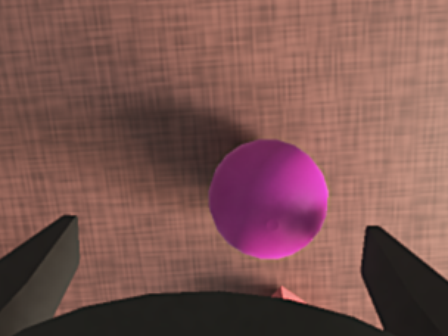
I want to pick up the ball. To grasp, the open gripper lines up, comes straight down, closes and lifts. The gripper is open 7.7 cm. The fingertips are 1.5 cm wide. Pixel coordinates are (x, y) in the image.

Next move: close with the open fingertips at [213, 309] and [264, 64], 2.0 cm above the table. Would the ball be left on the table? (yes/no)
no
